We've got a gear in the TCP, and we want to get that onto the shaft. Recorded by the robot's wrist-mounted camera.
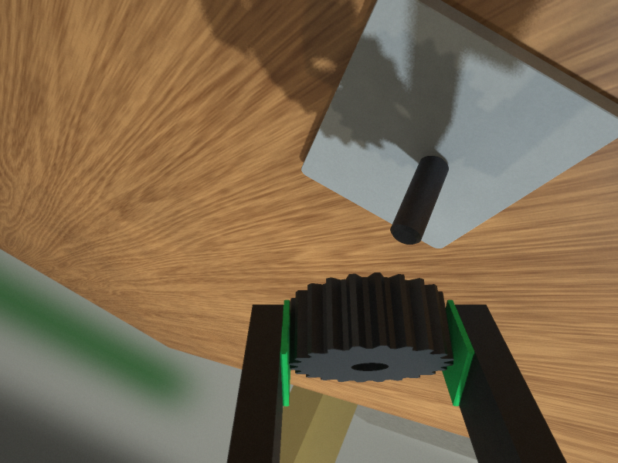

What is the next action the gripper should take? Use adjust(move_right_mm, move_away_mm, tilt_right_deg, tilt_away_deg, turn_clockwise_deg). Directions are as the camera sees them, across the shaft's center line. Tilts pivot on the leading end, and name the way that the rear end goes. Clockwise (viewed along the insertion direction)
adjust(2.2, -3.0, -25, 2, 0)
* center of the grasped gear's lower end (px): [365, 303]
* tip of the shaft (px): [404, 237]
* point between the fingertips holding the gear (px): [365, 326]
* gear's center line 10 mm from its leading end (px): [368, 349]
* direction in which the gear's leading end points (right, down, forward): [0.00, -0.87, 0.49]
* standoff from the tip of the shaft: 17.4 mm
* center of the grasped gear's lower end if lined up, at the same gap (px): [377, 303]
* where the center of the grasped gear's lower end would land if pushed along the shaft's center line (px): [392, 239]
